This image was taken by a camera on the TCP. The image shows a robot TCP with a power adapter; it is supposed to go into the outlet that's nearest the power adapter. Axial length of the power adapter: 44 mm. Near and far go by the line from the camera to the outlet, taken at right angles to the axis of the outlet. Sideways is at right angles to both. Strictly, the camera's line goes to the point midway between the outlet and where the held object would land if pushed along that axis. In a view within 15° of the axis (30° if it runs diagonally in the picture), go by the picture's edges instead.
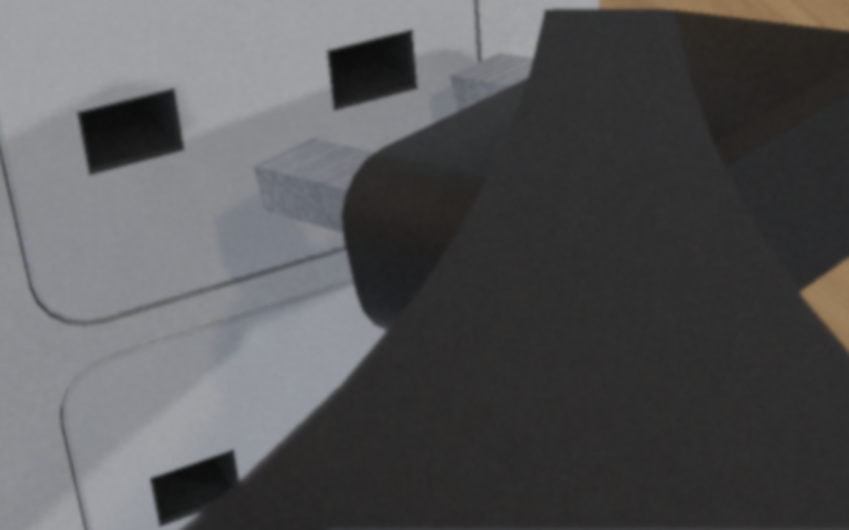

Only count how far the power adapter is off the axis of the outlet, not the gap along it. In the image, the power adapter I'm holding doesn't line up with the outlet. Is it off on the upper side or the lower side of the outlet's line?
upper

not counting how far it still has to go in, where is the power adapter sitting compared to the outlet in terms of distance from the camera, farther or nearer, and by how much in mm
farther, 7 mm

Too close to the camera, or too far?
Too far.

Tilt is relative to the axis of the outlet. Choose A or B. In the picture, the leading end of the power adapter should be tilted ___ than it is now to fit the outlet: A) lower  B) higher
B

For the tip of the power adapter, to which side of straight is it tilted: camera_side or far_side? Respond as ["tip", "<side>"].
["tip", "camera_side"]

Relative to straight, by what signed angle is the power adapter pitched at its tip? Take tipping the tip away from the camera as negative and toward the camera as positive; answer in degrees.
+2°

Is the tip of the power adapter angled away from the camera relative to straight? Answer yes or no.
no
